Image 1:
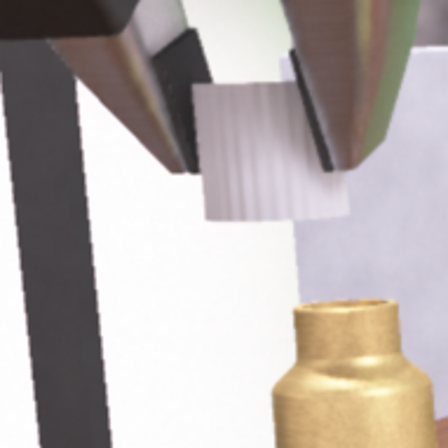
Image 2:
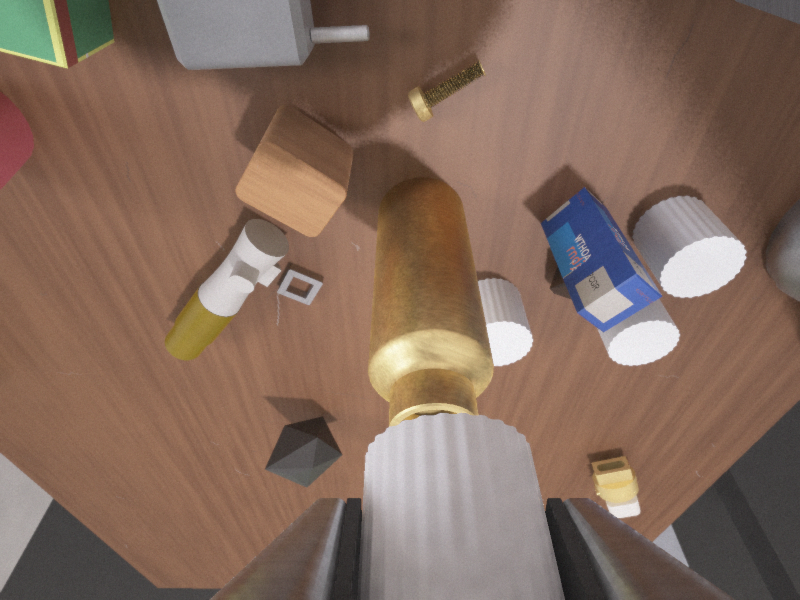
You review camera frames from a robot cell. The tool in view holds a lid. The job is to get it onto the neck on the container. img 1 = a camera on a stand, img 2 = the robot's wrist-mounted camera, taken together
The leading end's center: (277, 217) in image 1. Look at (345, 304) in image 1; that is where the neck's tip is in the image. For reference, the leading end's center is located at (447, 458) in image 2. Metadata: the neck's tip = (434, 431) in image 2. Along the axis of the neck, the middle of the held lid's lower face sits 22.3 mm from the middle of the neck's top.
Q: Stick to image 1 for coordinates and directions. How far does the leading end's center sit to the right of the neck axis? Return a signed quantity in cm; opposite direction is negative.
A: -1.36
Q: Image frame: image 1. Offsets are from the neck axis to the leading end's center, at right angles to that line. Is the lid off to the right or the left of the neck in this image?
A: The left
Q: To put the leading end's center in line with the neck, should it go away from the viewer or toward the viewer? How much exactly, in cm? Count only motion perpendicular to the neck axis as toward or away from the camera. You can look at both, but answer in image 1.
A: away, 2.33 cm
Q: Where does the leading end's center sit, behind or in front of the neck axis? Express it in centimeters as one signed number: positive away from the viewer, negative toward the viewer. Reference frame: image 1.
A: -2.33
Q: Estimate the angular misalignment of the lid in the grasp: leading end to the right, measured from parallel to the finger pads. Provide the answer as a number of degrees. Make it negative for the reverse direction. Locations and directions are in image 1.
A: 0
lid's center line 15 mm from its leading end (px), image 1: (271, 149)
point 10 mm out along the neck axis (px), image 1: (341, 261)
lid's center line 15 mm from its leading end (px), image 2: (454, 541)
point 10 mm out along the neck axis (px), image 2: (436, 466)
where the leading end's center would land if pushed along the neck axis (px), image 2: (439, 367)
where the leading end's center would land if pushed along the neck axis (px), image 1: (285, 316)
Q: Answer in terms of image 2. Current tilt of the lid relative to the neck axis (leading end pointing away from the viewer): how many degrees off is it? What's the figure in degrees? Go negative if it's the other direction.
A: 0
